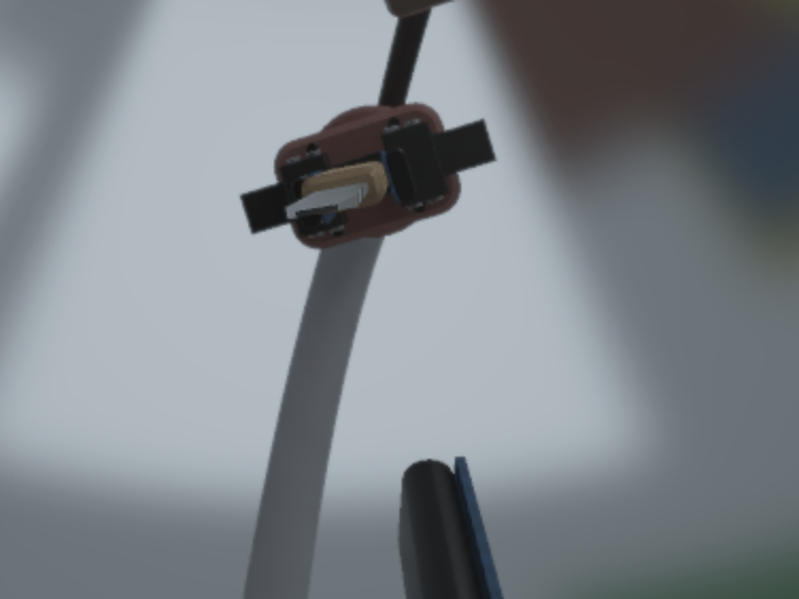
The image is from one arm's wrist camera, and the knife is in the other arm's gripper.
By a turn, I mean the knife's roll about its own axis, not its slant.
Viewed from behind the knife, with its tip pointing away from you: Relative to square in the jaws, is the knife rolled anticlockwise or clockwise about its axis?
Anticlockwise
